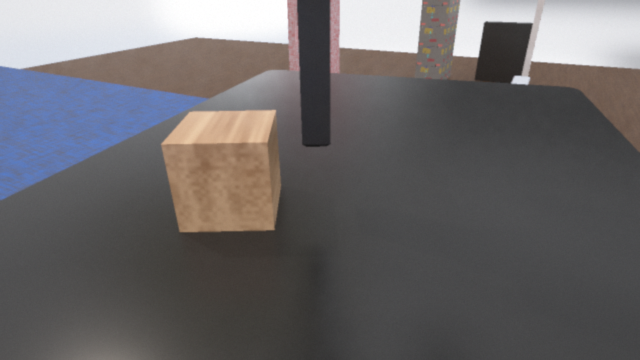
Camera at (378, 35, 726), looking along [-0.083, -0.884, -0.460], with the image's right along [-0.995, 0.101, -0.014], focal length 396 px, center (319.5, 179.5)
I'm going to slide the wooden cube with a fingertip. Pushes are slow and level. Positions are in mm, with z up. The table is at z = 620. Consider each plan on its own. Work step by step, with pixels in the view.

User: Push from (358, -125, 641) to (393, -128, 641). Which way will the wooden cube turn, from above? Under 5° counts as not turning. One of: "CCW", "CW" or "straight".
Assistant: Center of mass: (230, 168)
Path: (330, 182) to (254, 184)
Looking along the push, its line passes 15 mm left of the center of mass.
Pushing on the left turns it clockwise.
Answer: CW

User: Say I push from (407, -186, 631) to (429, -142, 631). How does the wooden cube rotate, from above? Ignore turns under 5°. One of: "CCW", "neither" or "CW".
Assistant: Center of mass: (230, 168)
Path: (236, 155) to (183, 193)
Looking along the push, its line passes 20 mm right of the center of mass.
Pushing on the right turns it counterclockwise.
Answer: CCW

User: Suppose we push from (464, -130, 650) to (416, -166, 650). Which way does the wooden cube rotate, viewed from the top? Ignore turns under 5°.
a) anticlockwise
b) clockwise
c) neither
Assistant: Center of mass: (230, 168)
Path: (88, 173) to (212, 138)
Looking along the push, its line passes 24 mm left of the center of mass.
Pushing on the left turns it clockwise.
Answer: b

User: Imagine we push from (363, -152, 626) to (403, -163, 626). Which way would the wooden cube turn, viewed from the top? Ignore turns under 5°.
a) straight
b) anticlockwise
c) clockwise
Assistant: Center of mass: (230, 168)
Path: (315, 184) to (241, 179)
Looking along the push, its line passes 18 mm right of the center of mass.
Pushing on the right turns it counterclockwise.
Answer: b
